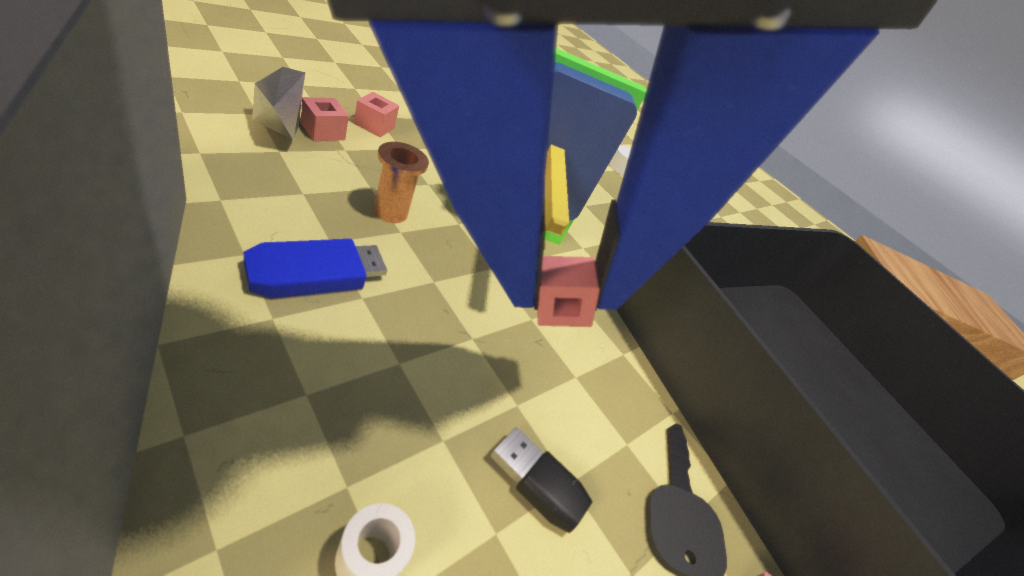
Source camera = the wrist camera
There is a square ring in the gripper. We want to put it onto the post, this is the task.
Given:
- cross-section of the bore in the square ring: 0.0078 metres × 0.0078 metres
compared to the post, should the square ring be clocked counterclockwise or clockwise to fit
clockwise

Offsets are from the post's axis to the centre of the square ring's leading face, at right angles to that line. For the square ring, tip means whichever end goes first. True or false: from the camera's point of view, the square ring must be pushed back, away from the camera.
False

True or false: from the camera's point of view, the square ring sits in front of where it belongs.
False

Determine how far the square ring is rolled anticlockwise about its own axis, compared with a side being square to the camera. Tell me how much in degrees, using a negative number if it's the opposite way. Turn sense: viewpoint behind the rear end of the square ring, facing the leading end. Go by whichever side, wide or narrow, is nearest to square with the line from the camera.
-8

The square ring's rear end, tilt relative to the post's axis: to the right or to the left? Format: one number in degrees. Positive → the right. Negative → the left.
1

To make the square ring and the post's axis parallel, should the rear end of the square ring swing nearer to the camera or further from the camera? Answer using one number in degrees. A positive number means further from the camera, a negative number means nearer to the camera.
-1
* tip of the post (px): [557, 228]
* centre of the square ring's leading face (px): [564, 276]
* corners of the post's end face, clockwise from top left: [554, 222], [564, 226], [559, 234], [549, 231]
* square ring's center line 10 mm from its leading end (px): [566, 298]
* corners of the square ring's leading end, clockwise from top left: [539, 255], [594, 256], [588, 295], [537, 294]
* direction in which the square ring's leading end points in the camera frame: [0.03, -0.69, 0.73]
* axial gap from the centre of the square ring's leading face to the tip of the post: 19.3 mm
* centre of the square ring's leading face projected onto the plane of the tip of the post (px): [562, 238]
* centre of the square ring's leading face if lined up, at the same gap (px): [558, 266]
